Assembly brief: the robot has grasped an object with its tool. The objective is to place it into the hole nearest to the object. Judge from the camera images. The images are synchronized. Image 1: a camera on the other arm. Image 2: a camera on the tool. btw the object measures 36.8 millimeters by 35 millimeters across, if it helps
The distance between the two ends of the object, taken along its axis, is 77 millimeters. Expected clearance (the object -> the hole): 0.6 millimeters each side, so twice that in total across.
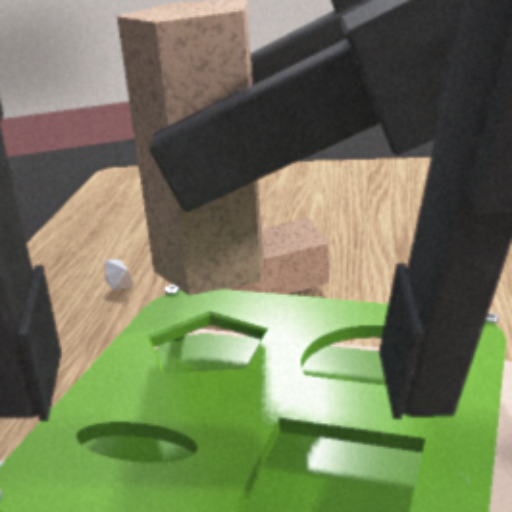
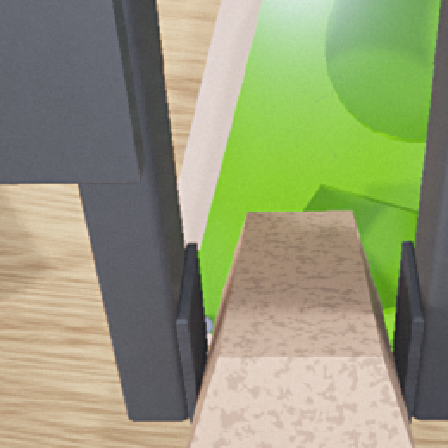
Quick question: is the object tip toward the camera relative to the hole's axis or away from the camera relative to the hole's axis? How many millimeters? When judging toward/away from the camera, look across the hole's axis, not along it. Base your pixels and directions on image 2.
Toward, 4 mm
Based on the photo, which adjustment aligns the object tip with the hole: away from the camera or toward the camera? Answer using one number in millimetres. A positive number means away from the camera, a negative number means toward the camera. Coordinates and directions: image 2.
4
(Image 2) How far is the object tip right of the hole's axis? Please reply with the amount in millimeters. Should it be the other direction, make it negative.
-12
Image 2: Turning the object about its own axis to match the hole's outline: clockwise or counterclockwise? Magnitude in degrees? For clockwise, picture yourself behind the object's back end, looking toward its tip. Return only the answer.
Clockwise, 16 degrees
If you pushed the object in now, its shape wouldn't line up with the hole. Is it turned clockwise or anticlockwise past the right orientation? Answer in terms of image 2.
It's turned anticlockwise past it.
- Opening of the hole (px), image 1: (206,342)
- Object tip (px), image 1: (213,268)
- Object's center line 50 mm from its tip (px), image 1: (197,109)
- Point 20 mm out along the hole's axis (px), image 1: (200,286)
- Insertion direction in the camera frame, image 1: [0.09, 0.85, 0.51]
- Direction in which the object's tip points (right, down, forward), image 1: [0.09, 0.85, 0.51]
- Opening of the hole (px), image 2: (350,264)
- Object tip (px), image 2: (299,279)
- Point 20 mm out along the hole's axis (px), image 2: (355,292)
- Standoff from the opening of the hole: 20 mm
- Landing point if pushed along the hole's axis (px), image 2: (299,252)
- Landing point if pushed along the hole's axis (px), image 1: (218,322)
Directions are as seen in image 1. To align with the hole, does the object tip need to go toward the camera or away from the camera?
Toward
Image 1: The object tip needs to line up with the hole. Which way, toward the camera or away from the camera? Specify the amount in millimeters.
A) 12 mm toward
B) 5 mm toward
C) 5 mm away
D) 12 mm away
A
